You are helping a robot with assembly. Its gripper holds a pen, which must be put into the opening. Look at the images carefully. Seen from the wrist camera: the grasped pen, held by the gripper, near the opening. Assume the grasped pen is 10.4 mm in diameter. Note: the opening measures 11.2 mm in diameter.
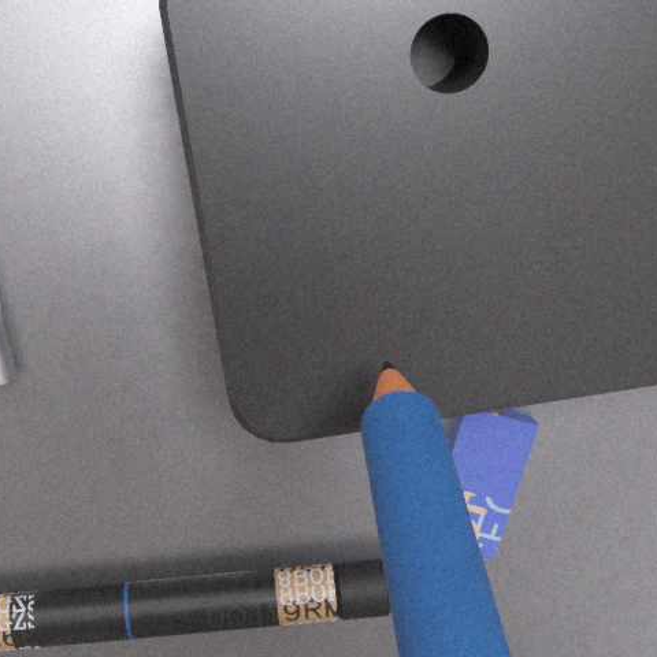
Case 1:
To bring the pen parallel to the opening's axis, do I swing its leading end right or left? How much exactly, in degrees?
0 degrees

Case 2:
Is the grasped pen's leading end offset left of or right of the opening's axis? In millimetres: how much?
Left, 8.8 mm

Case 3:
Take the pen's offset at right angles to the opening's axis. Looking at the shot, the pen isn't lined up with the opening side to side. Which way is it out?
Left

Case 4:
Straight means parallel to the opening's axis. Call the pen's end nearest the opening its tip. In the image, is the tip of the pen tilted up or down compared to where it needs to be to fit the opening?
up

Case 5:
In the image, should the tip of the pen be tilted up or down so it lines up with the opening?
down

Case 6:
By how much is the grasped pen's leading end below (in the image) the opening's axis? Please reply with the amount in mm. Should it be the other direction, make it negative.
42.6

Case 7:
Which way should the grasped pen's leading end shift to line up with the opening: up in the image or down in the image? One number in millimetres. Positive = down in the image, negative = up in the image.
-42.6
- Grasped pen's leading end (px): (386, 364)
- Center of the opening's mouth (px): (449, 53)
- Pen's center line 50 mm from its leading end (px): (434, 569)
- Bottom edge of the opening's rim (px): (447, 93)
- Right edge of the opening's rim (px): (488, 53)
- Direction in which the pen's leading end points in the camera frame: [0.03, -0.44, 0.90]
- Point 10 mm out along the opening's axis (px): (461, 54)

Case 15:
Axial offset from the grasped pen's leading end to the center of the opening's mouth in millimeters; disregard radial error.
Can't tell exactly when looking along the axis: probably 0 to 19 mm. A side view would settle it.
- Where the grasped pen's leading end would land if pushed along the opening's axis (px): (377, 343)
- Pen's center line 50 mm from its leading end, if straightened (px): (439, 483)
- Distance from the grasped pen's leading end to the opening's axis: 43.5 mm
